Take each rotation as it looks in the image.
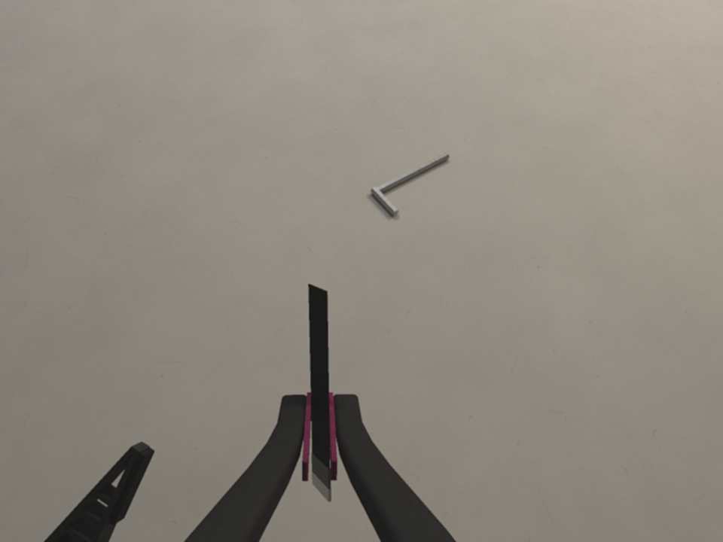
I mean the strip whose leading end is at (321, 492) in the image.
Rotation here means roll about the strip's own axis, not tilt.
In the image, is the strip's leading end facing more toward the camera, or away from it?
away
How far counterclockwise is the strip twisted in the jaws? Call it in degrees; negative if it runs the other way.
27
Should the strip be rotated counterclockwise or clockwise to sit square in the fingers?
clockwise
